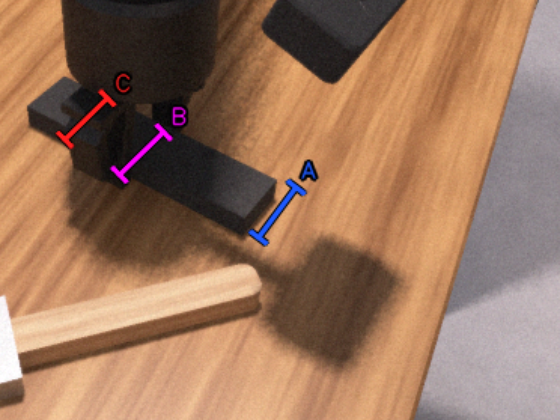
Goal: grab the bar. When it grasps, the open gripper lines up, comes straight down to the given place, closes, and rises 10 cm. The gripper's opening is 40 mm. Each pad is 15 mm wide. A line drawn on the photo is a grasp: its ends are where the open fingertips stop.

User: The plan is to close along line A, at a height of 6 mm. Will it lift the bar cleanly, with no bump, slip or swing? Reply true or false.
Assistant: false
